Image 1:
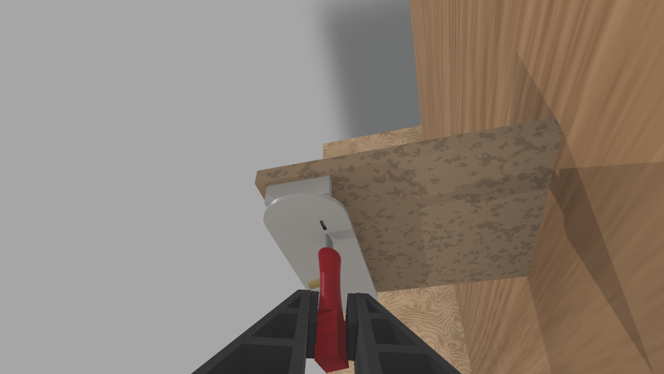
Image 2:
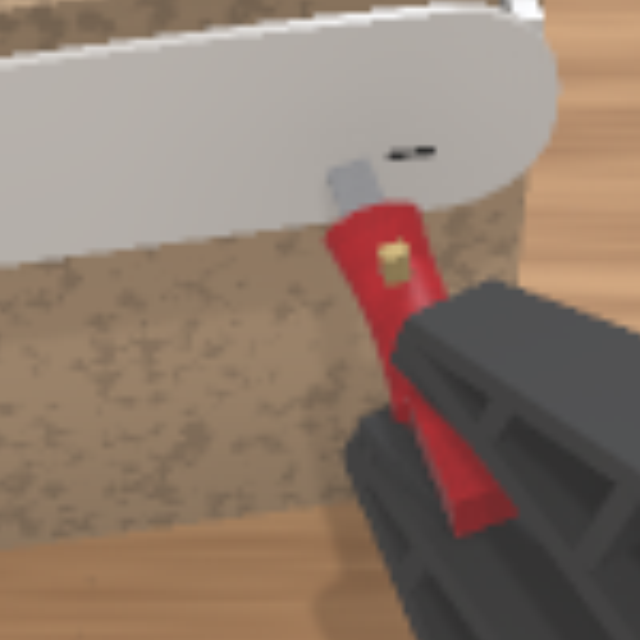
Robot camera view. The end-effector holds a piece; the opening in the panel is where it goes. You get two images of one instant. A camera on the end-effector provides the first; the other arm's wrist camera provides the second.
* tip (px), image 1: (329, 238)
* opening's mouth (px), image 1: (323, 225)
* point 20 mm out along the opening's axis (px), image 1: (321, 276)
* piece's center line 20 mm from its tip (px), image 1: (330, 283)
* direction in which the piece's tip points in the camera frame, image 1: [-0.02, -0.63, 0.78]
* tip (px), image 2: (345, 166)
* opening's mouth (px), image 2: (410, 153)
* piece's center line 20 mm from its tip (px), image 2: (404, 301)
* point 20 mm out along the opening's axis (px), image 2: (447, 284)
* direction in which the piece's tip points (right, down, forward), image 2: [-0.28, -0.80, 0.53]
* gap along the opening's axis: 0.000 m
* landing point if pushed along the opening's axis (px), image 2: (345, 163)
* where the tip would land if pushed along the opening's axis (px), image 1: (329, 236)
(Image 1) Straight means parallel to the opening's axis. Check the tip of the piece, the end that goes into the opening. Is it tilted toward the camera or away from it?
Away from it
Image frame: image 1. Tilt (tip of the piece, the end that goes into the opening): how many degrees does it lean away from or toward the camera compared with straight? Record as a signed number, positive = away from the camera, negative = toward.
9°
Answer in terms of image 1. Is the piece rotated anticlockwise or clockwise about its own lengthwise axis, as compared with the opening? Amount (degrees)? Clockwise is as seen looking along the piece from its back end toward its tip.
Hard to tell from this view: probably between 6 degrees clockwise and 21 degrees anticlockwise. A closer look or another angle would help.
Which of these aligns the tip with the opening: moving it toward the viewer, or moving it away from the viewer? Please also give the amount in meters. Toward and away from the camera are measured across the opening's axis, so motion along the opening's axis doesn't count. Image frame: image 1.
0.007 m toward
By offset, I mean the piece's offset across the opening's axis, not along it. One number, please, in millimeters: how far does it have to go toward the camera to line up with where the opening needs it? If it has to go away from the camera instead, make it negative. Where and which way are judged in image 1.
+7 mm
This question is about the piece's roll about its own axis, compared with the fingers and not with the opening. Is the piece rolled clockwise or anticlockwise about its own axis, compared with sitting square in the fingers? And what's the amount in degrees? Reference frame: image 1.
Hard to tell from this view: somewhere between 10 degrees anticlockwise and 38 degrees anticlockwise. I'd look again from closer, or from another side.
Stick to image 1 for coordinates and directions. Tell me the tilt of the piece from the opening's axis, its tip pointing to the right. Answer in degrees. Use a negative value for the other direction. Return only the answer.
-2
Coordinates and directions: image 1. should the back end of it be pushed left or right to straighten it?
left
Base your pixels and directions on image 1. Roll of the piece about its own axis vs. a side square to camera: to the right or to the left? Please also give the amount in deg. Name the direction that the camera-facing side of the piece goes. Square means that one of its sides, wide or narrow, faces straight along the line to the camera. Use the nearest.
Can't tell exactly from this view: somewhere between 33 degrees left and 5 degrees left. I'd look again from closer, or from another side.
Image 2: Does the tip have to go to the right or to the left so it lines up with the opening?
right
